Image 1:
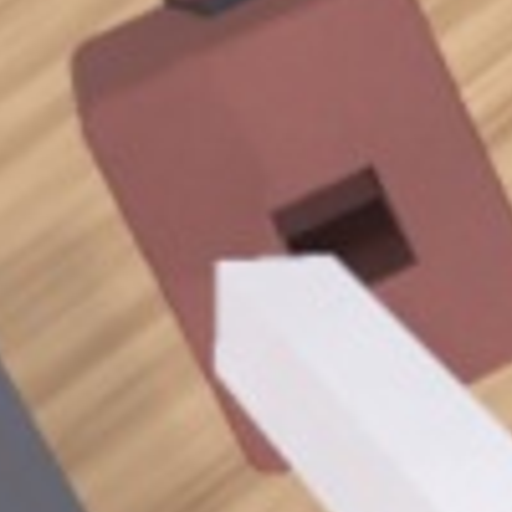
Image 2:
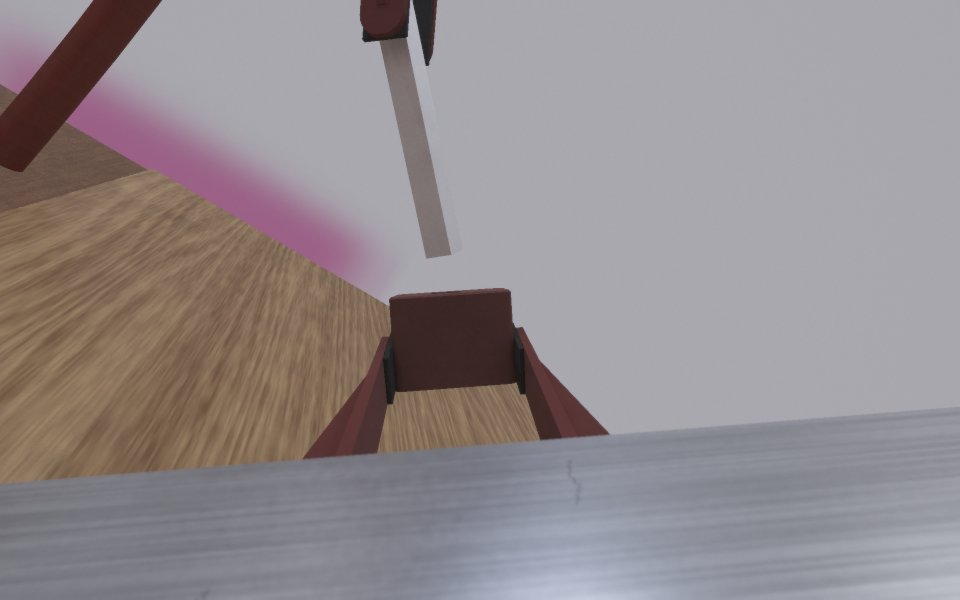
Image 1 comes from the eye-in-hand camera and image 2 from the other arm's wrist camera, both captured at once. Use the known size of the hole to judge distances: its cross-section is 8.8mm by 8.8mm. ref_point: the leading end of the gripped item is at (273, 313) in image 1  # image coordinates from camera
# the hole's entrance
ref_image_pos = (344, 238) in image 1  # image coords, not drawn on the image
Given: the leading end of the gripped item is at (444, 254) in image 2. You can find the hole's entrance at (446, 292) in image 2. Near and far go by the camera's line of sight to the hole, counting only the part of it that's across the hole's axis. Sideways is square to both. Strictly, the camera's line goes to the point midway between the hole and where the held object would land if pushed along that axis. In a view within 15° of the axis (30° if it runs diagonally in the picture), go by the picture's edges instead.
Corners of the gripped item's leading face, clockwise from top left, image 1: (218, 262), (330, 255), (326, 363), (215, 371)
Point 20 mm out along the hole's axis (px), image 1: (378, 305)
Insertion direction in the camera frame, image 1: [-0.25, -0.28, 0.93]
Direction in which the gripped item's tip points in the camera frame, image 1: [-0.42, -0.33, 0.85]
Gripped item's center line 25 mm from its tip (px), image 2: (427, 170)
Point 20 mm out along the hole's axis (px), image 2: (441, 223)
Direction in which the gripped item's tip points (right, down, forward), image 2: [0.19, 0.97, 0.18]
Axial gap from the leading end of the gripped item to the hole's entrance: 0.011 m
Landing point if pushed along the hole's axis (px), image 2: (447, 291)
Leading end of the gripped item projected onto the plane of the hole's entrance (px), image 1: (258, 275)
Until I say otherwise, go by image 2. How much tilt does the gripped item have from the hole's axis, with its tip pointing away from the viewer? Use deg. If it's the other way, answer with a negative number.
8
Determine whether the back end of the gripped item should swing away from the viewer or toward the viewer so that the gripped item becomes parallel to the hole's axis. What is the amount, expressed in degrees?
8° away
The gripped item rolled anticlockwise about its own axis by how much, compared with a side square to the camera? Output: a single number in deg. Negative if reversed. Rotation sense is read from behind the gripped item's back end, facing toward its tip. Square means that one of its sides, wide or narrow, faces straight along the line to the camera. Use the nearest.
-27
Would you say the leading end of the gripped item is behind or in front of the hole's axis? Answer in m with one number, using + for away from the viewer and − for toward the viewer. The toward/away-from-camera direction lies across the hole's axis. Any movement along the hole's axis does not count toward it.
0.007
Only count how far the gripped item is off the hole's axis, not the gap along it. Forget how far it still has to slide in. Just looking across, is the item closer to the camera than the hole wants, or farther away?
farther away
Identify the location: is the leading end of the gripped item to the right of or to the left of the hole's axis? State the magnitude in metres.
0.000 m
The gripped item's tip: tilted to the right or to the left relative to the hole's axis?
Right
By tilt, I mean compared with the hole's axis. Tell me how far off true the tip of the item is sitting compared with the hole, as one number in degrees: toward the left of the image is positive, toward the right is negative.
-8°
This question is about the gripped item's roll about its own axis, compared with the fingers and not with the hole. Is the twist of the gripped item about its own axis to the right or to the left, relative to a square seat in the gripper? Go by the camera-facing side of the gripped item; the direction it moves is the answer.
Left
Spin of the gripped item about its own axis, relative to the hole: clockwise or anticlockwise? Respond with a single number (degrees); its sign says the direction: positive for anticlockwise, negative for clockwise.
-26
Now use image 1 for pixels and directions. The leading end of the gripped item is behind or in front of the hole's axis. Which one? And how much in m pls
0.000 m
